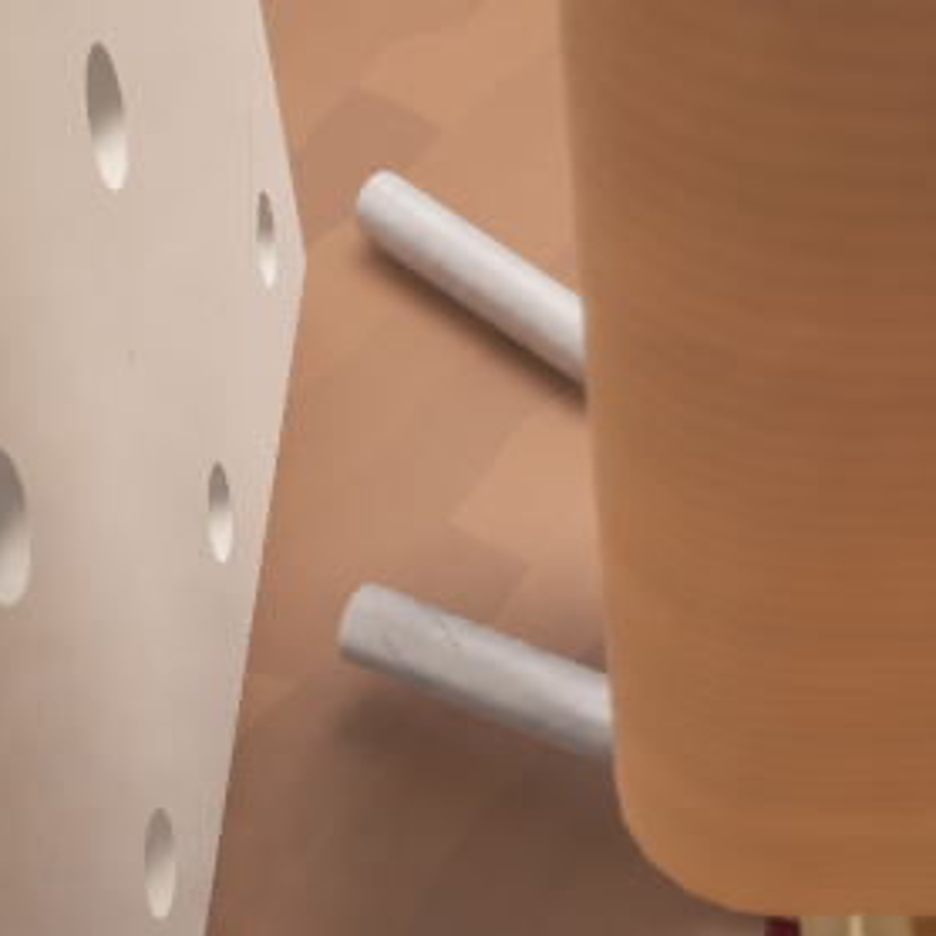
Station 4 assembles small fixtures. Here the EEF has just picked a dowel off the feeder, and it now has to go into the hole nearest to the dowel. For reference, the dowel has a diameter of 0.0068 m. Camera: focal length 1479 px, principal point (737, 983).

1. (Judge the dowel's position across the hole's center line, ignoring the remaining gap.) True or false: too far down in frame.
True

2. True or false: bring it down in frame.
False

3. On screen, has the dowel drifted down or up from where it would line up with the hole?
Down

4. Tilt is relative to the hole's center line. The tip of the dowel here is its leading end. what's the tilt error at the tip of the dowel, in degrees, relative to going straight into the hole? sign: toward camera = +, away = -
-21°

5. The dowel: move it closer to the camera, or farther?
Closer

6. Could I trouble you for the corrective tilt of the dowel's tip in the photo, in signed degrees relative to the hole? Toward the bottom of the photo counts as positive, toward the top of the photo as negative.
+17°
